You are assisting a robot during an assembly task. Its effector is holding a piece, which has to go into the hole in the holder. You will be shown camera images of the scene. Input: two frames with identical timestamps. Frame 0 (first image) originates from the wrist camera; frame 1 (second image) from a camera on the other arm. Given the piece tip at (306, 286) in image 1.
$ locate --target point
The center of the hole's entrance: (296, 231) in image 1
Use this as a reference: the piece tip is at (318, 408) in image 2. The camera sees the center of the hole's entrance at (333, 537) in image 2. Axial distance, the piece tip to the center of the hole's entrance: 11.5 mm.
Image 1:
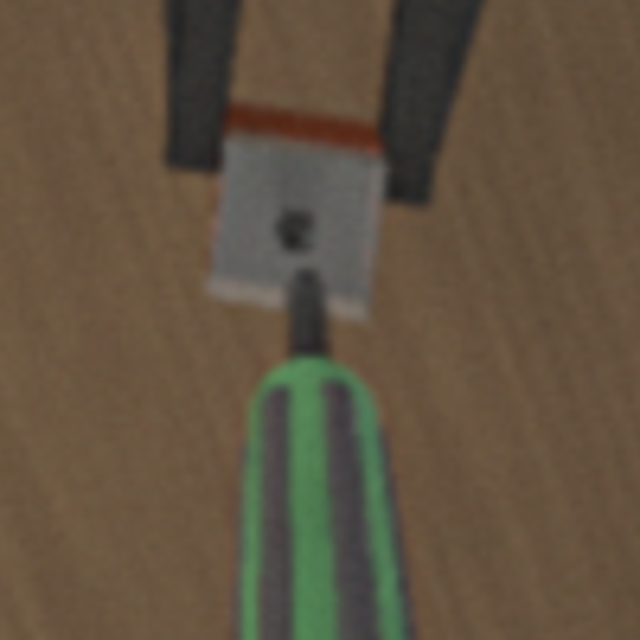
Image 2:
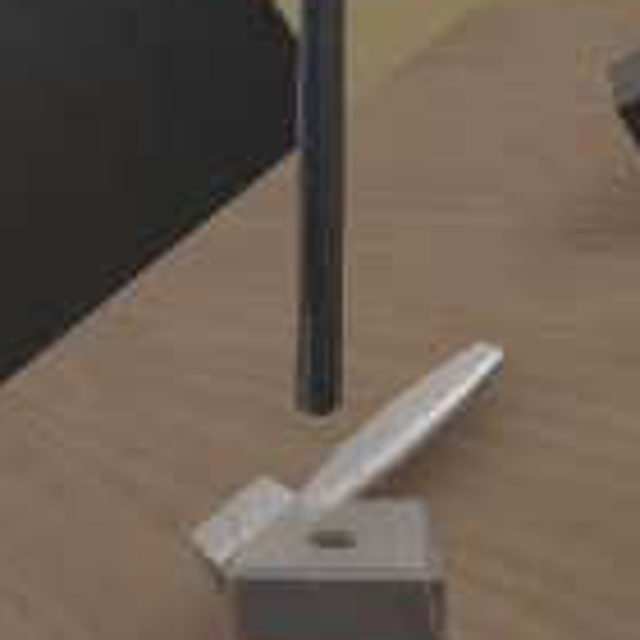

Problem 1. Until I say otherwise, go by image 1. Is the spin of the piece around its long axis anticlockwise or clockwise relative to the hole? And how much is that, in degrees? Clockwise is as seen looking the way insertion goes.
Hard to tell from this view: somewhere between 4.0° clockwise and 34.0° anticlockwise. A closer look or another angle would help.
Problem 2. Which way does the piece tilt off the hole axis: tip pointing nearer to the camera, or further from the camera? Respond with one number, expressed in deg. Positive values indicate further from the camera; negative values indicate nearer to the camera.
1.7
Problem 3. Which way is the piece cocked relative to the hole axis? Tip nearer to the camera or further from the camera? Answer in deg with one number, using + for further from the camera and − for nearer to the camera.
1.7
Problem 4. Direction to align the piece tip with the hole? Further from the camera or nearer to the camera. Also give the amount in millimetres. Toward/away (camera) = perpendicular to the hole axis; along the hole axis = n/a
Nearer, 3.0 mm
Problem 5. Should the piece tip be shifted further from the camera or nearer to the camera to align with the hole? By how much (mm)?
Nearer, 3.0 mm
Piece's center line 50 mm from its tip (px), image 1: (314, 434)
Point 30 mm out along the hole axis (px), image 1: (303, 310)
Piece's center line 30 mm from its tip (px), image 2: (321, 104)
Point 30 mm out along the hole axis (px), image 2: (330, 226)
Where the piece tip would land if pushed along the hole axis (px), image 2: (319, 525)
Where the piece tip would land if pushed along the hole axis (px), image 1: (303, 257)
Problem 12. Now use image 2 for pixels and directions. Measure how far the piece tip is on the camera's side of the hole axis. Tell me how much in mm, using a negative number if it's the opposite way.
-2.8
